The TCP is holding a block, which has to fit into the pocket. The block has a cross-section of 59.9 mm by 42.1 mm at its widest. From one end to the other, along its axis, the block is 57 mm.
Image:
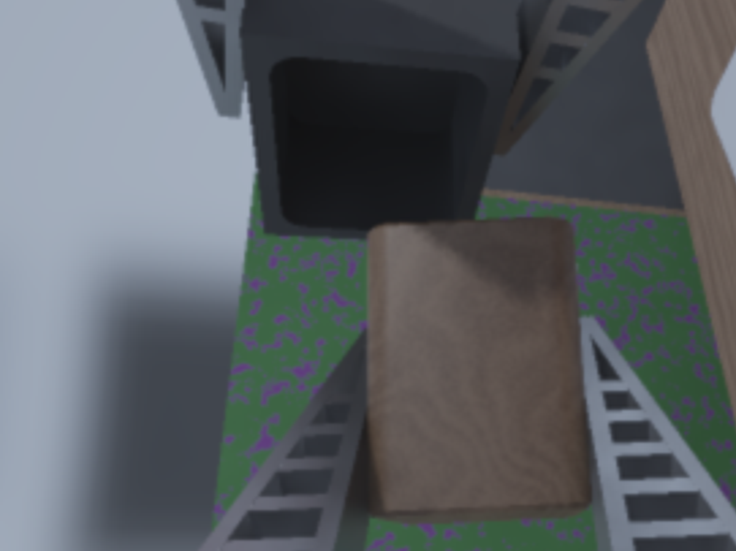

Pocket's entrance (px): [374, 159]
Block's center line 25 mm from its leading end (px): [481, 371]
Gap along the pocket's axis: 20.5 mm
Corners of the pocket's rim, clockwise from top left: [267, 53], [492, 74], [452, 234], [282, 226]
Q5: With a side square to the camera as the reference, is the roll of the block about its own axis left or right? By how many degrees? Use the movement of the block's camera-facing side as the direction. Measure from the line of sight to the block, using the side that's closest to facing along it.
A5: 3° left
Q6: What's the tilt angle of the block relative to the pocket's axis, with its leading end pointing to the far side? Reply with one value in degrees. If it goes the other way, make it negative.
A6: -11
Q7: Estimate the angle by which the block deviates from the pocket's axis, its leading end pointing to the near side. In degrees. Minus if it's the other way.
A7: 11
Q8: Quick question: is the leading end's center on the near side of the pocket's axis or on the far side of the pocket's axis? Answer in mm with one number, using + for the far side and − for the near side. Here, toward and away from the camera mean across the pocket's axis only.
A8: 13.5
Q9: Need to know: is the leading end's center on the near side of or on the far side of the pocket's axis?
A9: Far side
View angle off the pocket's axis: 53°
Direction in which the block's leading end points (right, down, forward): [-0.04, -0.96, 0.27]
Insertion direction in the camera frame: [-0.06, -0.90, 0.44]
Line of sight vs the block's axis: 71°
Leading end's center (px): [477, 266]
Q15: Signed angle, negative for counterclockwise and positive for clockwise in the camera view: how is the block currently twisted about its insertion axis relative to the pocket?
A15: -13°
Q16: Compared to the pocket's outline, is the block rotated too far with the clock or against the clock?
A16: against
